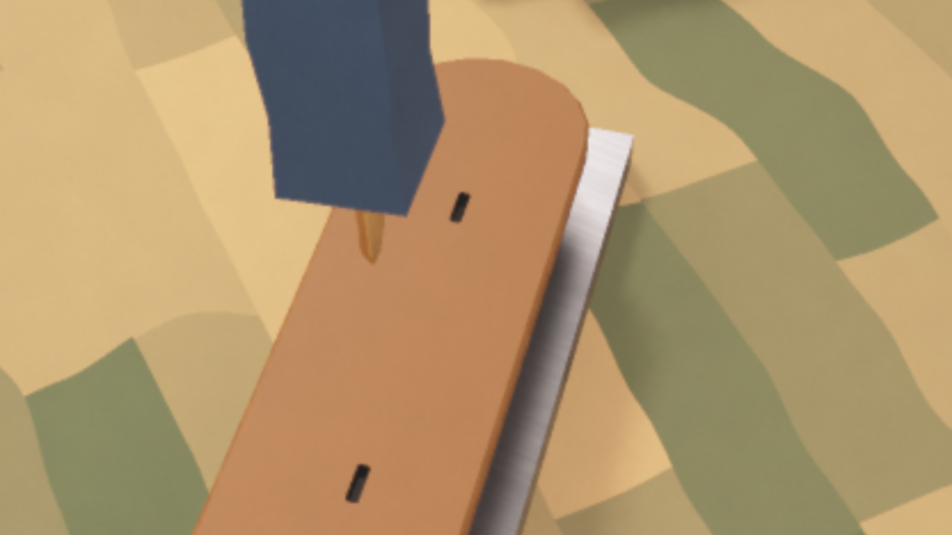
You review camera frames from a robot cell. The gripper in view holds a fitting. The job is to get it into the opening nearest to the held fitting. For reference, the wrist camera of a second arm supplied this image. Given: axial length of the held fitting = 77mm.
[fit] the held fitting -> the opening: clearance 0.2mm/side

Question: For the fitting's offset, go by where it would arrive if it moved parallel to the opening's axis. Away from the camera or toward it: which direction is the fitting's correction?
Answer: Toward the camera.
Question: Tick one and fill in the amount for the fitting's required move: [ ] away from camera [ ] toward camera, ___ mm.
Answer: Toward camera, 0.8 mm
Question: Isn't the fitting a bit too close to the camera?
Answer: No
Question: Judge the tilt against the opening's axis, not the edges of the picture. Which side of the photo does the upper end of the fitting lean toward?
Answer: The left.
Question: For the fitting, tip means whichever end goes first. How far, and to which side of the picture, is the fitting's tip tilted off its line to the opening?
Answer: 4° to the right
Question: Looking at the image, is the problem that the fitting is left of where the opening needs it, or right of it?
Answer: It's right of it.
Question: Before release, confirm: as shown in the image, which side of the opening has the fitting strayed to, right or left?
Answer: Right
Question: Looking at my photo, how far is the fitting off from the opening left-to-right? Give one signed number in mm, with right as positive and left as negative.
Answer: +2.2 mm
